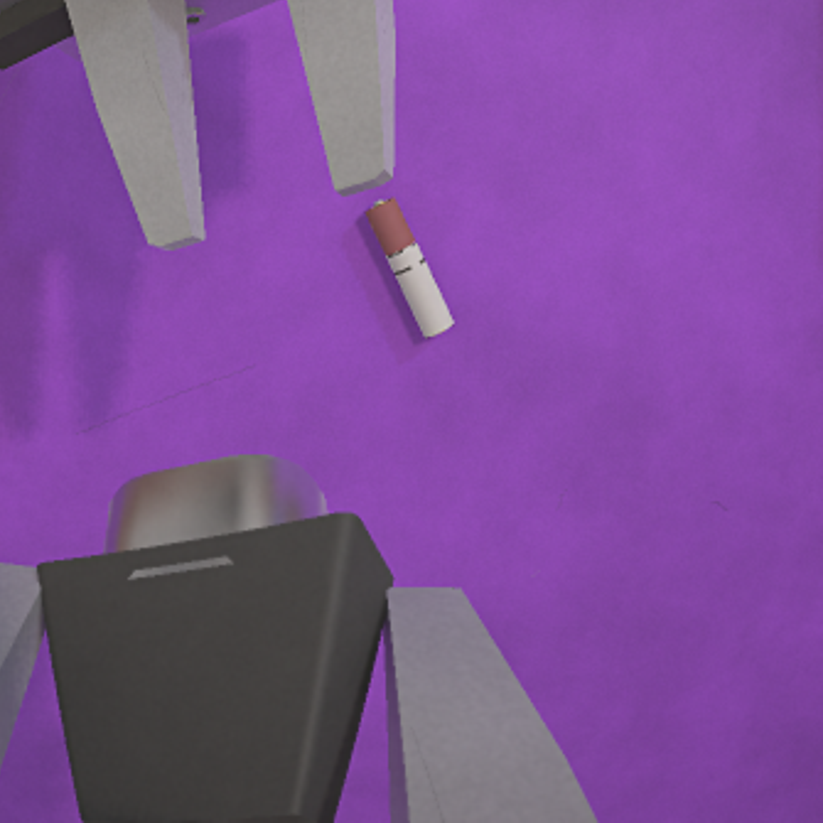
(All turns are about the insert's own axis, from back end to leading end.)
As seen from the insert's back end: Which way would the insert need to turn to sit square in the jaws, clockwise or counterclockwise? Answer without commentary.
clockwise

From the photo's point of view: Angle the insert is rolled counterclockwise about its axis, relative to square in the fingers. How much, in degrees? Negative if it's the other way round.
19

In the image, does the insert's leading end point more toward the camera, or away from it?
away

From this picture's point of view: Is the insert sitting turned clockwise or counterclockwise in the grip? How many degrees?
counterclockwise, 19°

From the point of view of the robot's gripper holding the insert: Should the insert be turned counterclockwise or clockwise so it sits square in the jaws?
clockwise
